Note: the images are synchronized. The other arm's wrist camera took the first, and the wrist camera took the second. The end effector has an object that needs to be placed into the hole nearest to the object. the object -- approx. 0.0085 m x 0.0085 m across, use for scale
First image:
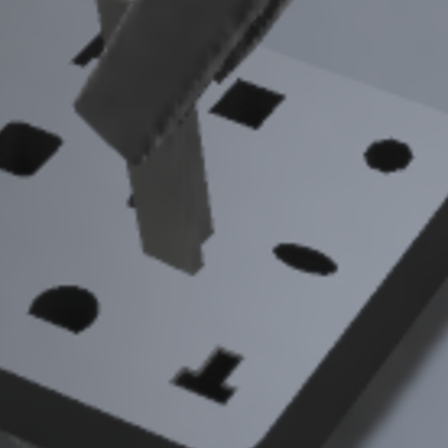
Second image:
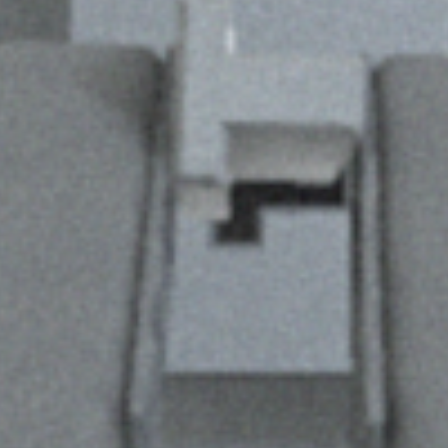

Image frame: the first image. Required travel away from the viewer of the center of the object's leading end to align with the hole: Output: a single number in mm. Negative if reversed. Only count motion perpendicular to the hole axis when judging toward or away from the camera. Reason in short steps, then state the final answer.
Tip at (186, 249), hole at (214, 372)
Gap along the axis ≈ 26.4 mm
Pushed straight in, it lands at (213, 379)
Its miss has a component of 6.2 px toward the viewer
Scale that way ≈ 4.85 px/mm
Offset = 6.2 / 4.85 = 1.3 mm
Answer: 1.3

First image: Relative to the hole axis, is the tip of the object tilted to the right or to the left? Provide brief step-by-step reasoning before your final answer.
Tip at (186, 249)
10 mm back along its center line: (177, 193)
If it were straight, that would be at (174, 193)
The difference has a component of 2.7 px to the right
At about 7.45 px/mm, that's 2.7 / 7.45 = 0.4 mm
Its rear end leans asin(0.4 / 10) = 2° that way, so its tip points to the left
Answer: Left
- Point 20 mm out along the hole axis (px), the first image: (194, 276)
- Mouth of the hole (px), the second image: (279, 177)
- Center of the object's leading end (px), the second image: (260, 149)
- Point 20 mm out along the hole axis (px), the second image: (279, 150)
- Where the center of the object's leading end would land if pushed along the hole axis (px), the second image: (262, 185)
